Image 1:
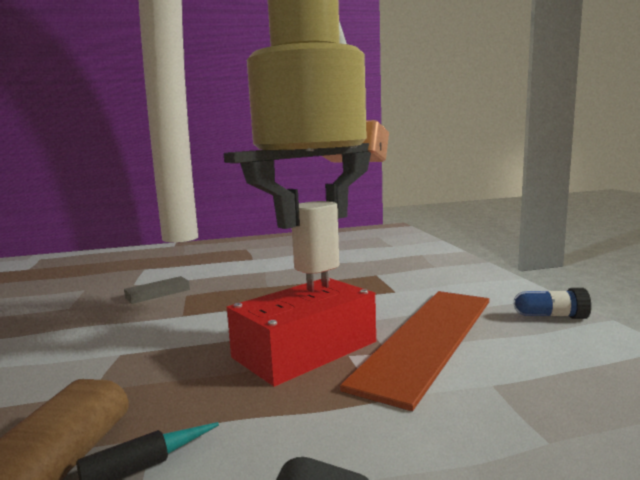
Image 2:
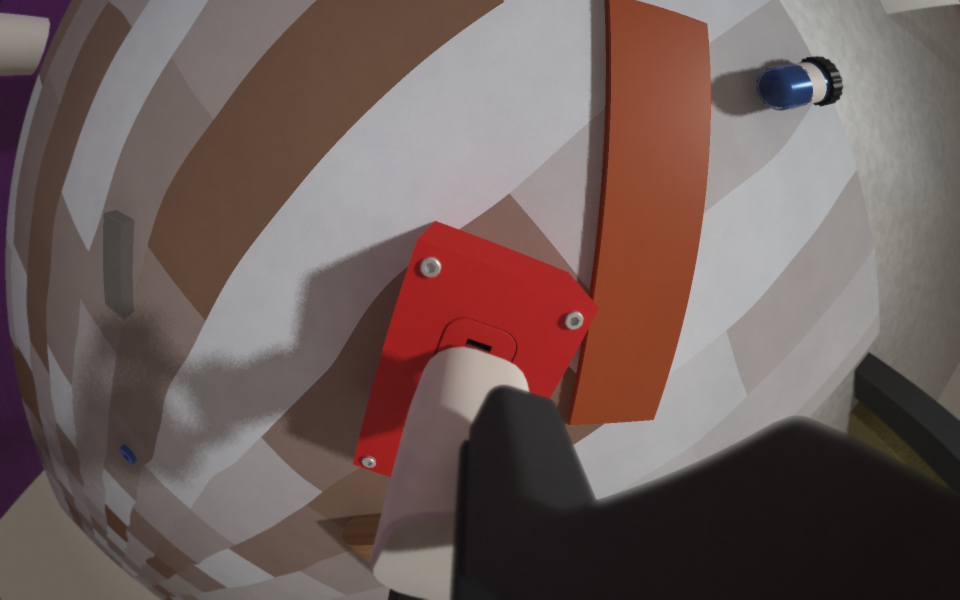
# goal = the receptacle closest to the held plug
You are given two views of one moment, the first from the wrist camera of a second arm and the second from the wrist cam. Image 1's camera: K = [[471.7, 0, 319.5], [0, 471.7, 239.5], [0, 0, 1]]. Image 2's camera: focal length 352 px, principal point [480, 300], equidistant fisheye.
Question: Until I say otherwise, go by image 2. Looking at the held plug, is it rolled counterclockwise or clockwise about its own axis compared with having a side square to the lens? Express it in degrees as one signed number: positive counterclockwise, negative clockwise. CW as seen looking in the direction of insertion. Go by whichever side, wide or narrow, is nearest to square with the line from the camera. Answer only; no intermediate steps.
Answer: -18
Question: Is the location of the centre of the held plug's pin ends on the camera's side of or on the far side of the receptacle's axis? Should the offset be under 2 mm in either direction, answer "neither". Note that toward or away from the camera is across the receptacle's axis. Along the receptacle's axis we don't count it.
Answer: neither
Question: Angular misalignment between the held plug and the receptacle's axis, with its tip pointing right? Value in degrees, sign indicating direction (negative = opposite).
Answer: 0
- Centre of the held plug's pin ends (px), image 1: [317, 289]
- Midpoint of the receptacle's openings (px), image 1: [318, 293]
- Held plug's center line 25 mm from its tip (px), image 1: [316, 253]
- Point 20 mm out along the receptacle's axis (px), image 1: [317, 265]
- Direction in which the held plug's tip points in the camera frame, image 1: [0.05, 0.97, 0.23]
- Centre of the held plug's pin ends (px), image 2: [468, 368]
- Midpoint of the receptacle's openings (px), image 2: [470, 364]
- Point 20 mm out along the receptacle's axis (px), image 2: [468, 408]
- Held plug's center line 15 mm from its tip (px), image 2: [466, 401]
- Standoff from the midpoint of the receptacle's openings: 3 mm
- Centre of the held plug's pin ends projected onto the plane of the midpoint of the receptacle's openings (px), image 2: [468, 363]
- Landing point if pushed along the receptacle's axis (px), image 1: [318, 293]
